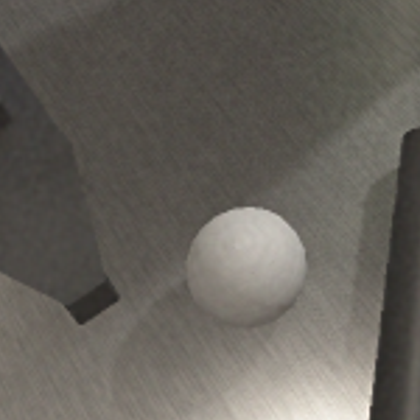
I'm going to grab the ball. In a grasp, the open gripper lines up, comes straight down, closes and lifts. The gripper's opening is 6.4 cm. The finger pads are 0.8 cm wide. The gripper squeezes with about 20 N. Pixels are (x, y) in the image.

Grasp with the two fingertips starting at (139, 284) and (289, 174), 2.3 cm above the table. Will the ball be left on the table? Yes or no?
Yes
